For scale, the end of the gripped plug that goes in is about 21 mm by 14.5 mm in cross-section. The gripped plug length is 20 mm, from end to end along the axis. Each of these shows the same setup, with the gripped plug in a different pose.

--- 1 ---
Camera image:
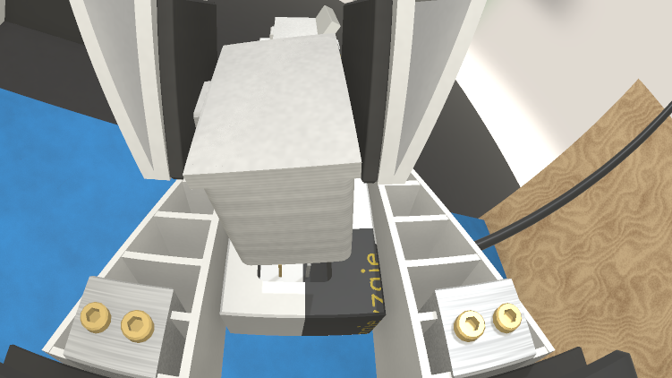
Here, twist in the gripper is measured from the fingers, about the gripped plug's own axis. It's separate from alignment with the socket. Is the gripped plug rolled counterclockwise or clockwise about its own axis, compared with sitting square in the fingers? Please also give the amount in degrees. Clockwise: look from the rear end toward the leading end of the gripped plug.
0°
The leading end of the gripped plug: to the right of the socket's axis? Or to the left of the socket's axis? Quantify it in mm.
Left, 0.3 mm
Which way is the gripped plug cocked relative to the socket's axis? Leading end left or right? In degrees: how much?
Right, 8°
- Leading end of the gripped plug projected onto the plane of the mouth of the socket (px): (291, 267)
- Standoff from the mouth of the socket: 23.9 mm

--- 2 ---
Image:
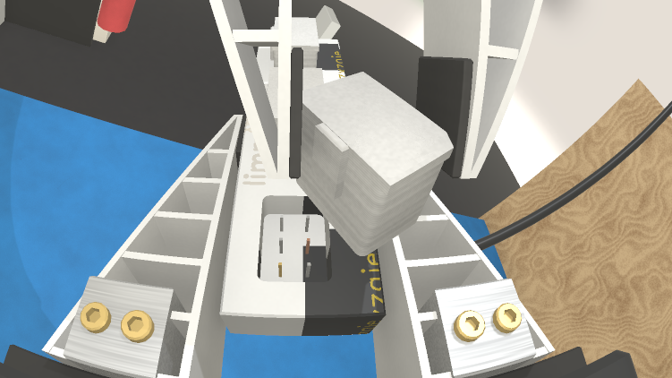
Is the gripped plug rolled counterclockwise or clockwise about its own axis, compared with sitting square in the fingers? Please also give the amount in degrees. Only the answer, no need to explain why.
Counterclockwise, 32°
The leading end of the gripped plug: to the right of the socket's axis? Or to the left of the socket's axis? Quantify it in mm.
Right, 10.8 mm
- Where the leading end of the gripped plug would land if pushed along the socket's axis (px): (345, 234)
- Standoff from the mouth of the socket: 12.5 mm

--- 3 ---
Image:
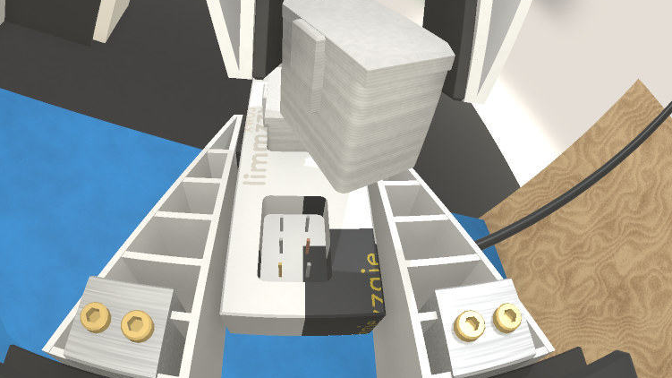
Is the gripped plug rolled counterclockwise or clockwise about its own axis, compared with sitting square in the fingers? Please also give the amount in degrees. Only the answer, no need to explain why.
Counterclockwise, 32°
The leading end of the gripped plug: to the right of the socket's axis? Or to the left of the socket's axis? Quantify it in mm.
Right, 6.8 mm
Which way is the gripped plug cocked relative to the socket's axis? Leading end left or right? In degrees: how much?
Left, 1°
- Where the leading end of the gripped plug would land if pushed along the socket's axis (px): (328, 225)
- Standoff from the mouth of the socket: 26.7 mm

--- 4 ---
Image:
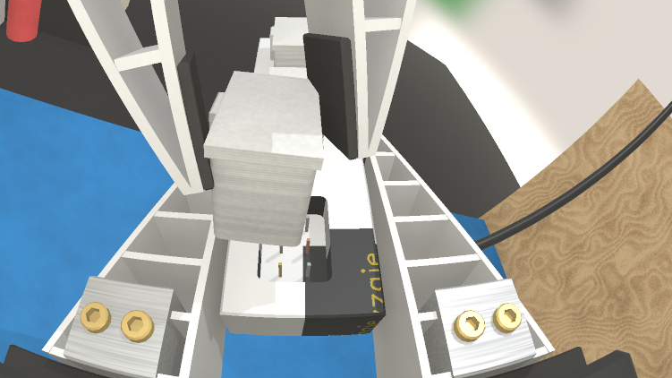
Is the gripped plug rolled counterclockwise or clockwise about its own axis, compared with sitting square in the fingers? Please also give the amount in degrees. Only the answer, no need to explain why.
Clockwise, 17°
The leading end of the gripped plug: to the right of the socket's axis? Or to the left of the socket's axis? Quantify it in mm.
Left, 6.4 mm
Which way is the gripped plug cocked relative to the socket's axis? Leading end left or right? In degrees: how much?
Left, 6°
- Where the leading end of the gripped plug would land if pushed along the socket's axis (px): (265, 234)
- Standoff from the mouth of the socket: 13.0 mm

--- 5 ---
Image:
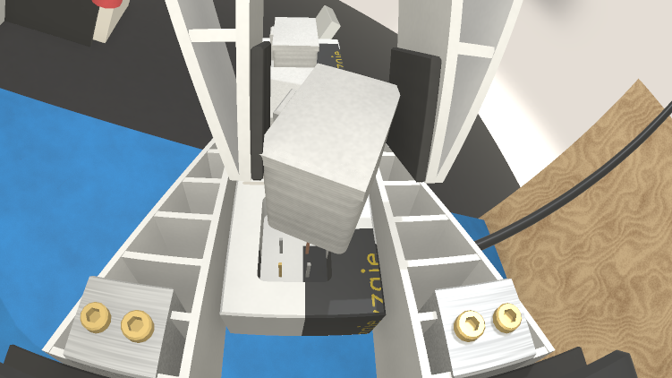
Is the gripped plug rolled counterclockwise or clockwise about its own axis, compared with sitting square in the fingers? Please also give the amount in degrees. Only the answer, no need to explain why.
Clockwise, 25°
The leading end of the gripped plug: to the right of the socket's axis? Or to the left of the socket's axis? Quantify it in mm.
Right, 5.3 mm
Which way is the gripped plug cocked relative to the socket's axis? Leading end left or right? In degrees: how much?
Right, 1°
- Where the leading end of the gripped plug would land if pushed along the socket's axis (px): (320, 232)
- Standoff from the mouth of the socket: 13.7 mm
